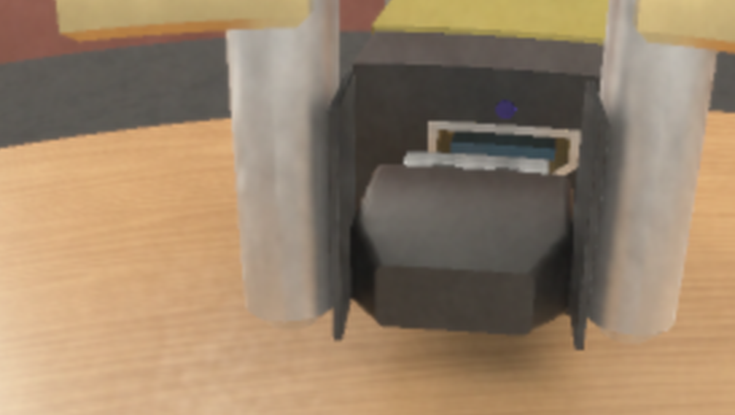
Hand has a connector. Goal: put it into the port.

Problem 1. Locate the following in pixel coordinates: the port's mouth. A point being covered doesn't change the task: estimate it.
(502, 153)

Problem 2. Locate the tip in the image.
(476, 174)

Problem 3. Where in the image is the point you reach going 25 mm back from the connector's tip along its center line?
(458, 277)

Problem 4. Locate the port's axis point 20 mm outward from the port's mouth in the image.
(494, 221)

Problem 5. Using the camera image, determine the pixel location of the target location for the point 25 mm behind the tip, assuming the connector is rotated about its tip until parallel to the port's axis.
(458, 277)

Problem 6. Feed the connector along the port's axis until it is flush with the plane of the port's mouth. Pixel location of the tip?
(481, 150)

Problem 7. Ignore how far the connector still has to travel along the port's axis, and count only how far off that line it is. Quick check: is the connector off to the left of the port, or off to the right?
It's off to the left.

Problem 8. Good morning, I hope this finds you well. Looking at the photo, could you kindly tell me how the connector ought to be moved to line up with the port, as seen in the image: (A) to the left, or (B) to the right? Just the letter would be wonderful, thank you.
B

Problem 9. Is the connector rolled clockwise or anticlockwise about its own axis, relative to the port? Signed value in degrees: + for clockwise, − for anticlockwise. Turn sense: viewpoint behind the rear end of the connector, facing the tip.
0

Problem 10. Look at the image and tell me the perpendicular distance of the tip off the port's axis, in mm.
2 mm
